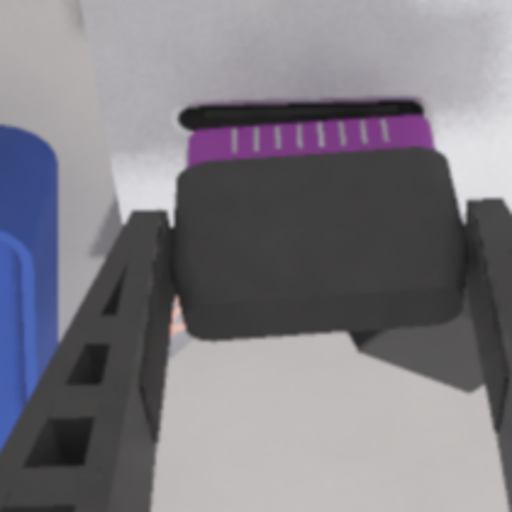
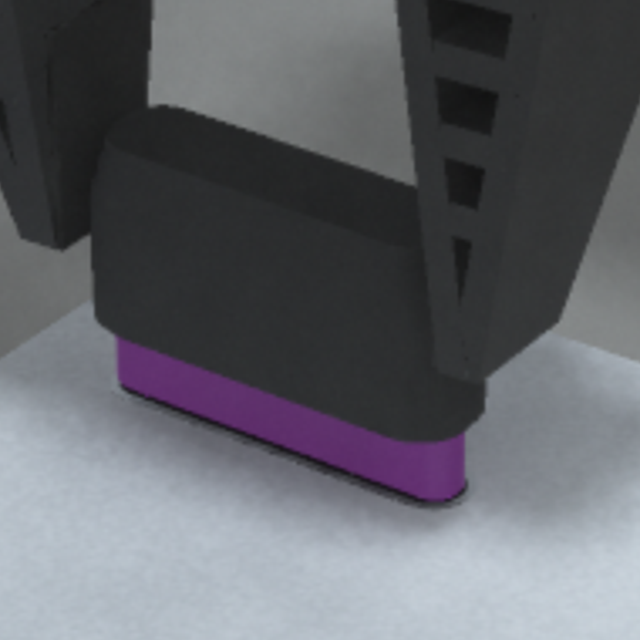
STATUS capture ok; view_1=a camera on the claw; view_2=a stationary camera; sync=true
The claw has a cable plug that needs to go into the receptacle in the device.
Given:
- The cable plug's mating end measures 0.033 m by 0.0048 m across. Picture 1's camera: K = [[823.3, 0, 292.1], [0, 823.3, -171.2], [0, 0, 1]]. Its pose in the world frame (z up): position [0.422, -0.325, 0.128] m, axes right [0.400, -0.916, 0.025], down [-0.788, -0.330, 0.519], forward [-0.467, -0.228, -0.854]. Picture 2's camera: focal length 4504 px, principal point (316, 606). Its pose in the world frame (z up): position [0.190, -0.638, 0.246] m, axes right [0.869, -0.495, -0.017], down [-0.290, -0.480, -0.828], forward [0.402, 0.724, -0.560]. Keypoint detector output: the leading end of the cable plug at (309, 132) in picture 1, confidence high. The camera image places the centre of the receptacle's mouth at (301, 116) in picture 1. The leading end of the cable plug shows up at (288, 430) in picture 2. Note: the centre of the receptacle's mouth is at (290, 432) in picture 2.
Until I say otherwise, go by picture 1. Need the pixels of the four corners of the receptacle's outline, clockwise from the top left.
(177, 105), (424, 99), (421, 126), (181, 132)
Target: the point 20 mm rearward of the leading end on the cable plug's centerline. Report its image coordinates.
(321, 279)
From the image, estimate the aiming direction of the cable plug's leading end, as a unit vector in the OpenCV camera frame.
[-0.05, -0.54, 0.84]
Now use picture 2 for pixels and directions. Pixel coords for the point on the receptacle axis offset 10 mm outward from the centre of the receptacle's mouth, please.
(287, 326)
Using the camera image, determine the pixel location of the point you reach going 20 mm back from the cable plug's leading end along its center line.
(284, 217)
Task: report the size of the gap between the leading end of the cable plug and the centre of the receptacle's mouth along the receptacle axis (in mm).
1 mm
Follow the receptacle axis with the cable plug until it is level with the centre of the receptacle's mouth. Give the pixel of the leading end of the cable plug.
(288, 445)
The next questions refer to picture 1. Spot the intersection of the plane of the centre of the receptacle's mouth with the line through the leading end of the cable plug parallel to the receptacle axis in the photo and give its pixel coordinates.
(309, 123)
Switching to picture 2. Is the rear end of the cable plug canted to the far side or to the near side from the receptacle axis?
near side
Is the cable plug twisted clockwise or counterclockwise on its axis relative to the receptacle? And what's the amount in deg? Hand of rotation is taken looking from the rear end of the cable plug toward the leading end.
counterclockwise, 2°
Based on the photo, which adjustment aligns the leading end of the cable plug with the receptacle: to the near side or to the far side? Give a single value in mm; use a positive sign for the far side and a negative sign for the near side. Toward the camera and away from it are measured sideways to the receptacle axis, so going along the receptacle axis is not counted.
2
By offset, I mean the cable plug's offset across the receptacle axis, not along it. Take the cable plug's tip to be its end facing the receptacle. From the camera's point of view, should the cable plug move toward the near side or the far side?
Toward the far side.
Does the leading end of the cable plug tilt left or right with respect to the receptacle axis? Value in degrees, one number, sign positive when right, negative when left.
0
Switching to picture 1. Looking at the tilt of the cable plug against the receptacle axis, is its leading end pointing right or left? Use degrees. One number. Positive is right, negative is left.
-1
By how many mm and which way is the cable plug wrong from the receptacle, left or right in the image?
1 mm right
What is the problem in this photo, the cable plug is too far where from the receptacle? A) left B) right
B
